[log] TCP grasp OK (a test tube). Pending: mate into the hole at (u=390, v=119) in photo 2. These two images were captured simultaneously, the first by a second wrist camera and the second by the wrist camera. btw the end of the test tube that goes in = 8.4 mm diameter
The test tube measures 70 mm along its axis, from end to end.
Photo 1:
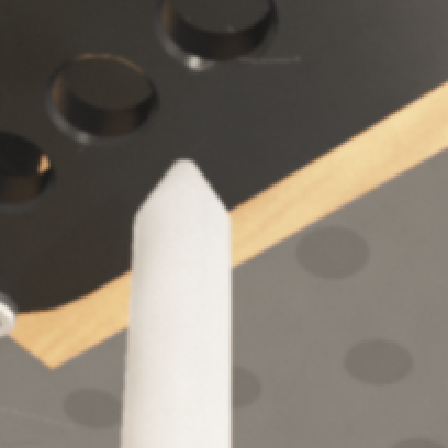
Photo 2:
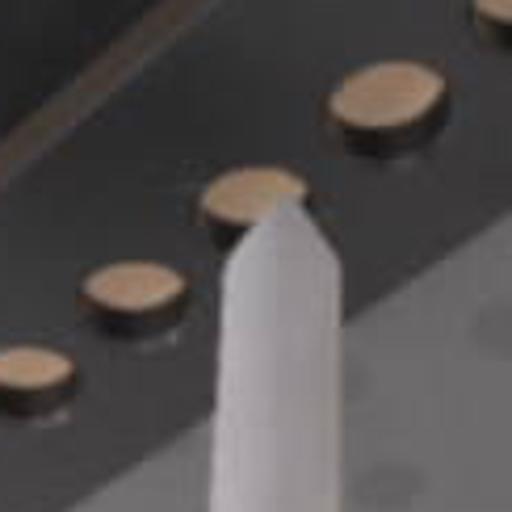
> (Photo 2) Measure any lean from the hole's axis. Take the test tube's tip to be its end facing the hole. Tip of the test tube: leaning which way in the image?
Right
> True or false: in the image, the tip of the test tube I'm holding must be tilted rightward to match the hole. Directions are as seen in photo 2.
False
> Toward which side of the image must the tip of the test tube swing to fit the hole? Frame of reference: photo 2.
Left
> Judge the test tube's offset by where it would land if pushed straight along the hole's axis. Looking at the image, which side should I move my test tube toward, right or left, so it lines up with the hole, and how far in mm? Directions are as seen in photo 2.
Right, 8.8 mm
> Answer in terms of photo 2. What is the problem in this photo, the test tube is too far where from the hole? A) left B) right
A
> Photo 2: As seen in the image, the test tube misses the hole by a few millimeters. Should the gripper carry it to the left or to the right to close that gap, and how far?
To the right, 8.8 mm
